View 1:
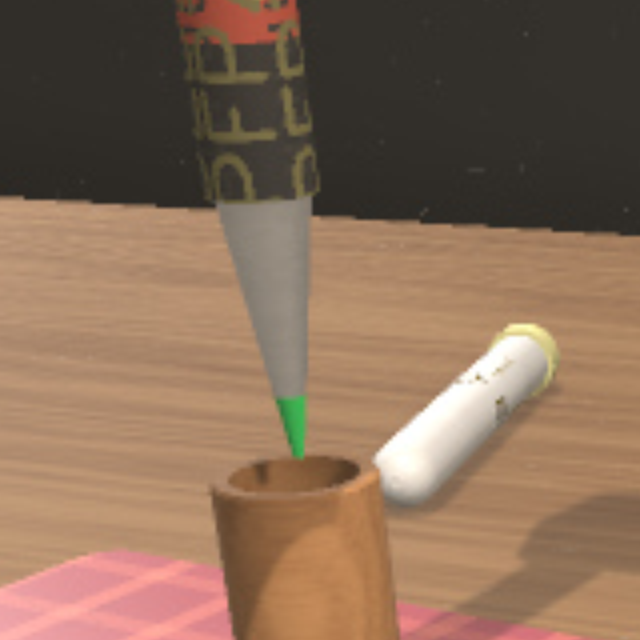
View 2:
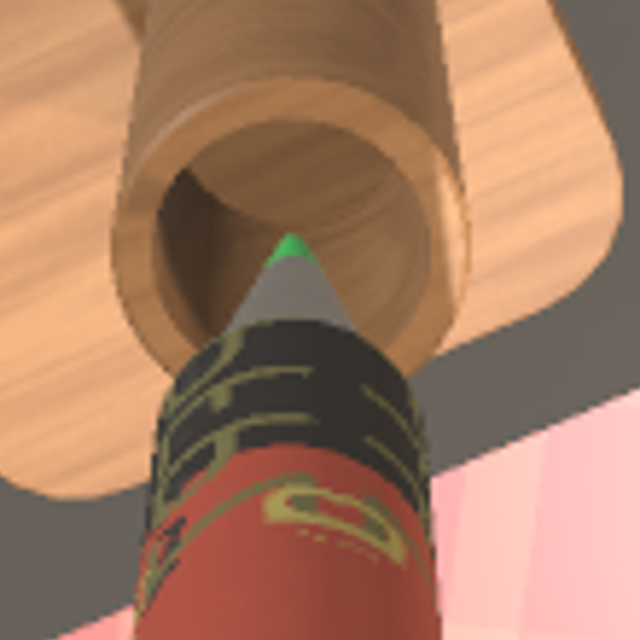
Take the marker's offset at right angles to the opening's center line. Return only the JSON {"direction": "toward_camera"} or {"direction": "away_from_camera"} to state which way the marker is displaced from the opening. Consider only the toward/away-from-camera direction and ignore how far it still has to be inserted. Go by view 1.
{"direction": "away_from_camera"}

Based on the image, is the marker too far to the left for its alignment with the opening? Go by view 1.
No
